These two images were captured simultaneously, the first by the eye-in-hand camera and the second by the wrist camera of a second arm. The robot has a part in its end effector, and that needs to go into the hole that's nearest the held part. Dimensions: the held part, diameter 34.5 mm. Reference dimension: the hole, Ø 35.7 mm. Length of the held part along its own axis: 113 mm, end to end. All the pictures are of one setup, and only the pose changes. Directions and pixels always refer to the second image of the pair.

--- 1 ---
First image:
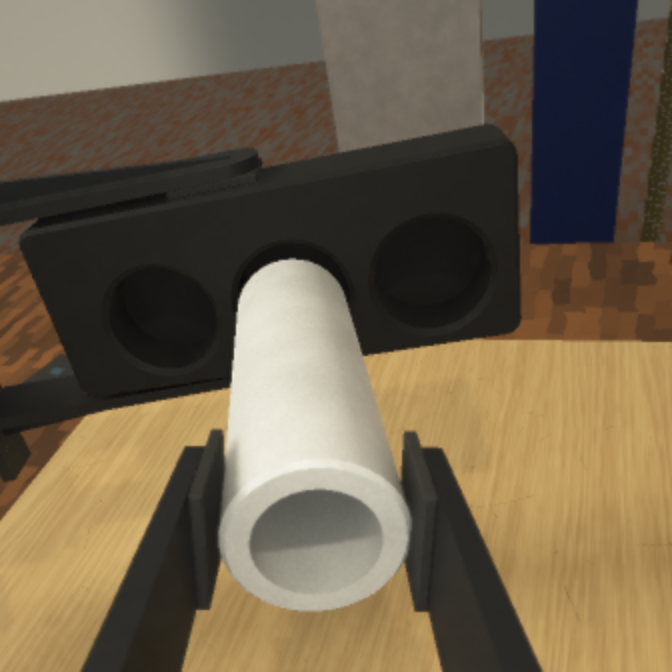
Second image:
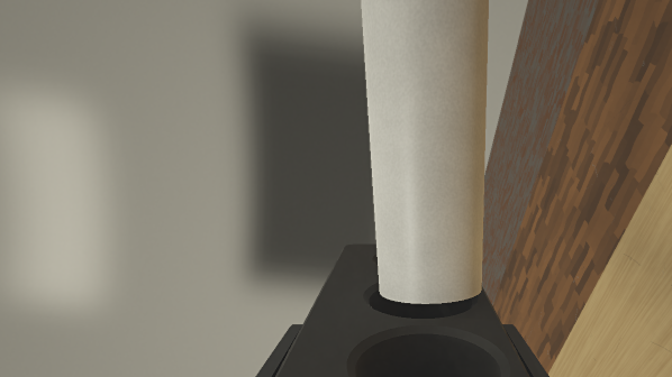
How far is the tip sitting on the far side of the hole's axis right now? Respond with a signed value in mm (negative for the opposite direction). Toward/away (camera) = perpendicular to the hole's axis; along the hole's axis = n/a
-0.5
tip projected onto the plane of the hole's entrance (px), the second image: [429, 295]

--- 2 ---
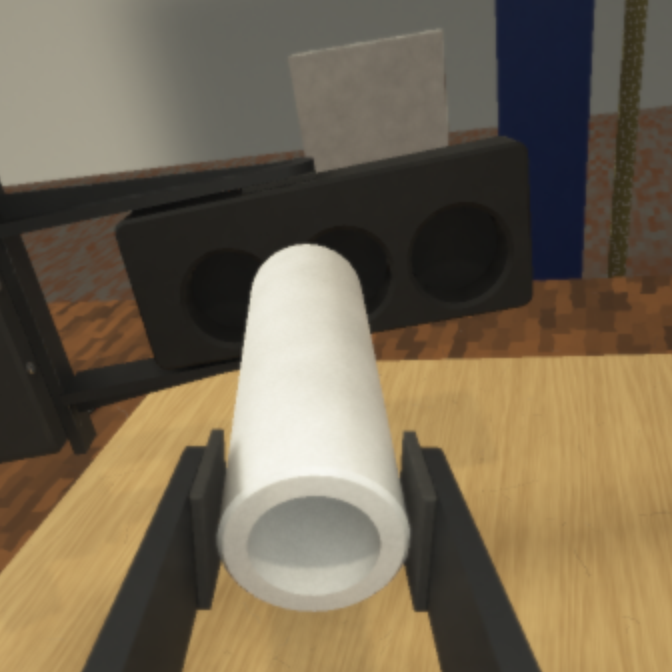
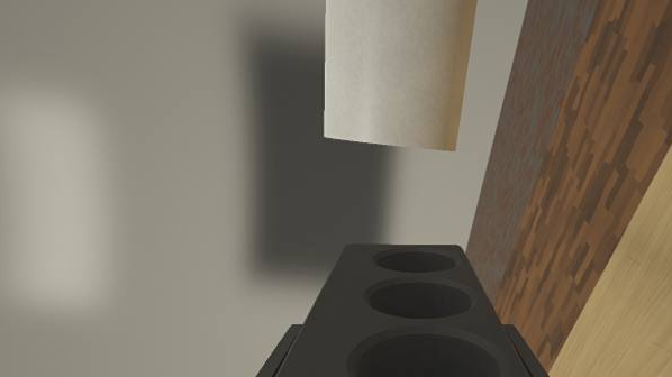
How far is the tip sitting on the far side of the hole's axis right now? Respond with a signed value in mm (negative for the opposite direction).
-12.0
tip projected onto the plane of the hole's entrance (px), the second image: [392, 308]
